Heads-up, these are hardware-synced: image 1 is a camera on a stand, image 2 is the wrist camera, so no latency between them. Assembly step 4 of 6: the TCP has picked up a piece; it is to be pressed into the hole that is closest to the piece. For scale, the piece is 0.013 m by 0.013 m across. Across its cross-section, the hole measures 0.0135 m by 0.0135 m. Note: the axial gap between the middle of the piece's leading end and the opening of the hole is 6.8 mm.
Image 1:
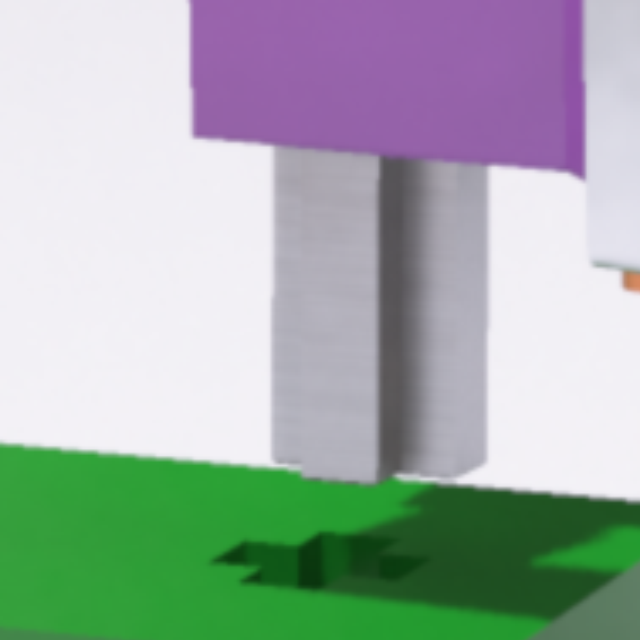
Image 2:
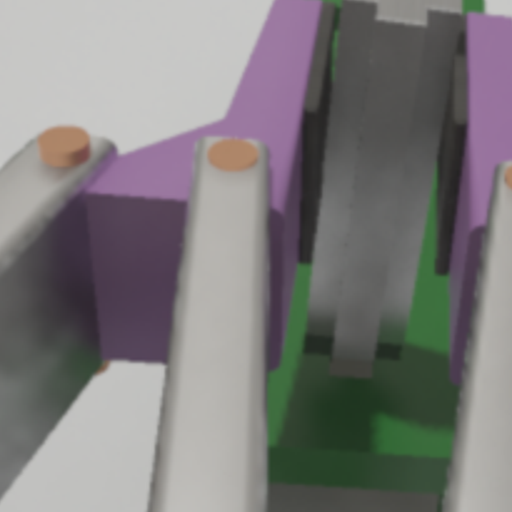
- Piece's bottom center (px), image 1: [379, 464]
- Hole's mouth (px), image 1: [320, 560]
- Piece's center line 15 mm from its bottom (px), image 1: [380, 237]
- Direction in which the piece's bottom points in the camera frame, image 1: [-0.02, 0.99, 0.14]
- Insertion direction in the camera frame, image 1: [0.00, 0.98, 0.19]
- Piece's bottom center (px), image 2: [355, 327]
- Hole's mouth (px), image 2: [353, 342]
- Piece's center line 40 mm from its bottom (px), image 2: [392, 70]
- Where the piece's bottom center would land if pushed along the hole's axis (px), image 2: [353, 363]
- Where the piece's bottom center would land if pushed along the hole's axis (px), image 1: [380, 565]
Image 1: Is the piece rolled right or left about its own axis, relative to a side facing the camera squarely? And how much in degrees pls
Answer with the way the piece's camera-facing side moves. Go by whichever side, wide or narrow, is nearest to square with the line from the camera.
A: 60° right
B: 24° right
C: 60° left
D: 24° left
D
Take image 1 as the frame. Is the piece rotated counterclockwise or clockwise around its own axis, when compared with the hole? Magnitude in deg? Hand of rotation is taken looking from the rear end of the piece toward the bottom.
0°
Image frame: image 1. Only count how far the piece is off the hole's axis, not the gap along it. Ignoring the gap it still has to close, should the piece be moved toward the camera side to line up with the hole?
No
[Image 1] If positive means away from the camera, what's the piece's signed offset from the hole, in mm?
-1.5 mm
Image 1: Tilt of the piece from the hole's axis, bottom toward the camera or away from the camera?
Toward
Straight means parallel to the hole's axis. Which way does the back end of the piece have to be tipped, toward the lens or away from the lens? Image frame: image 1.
Toward the lens
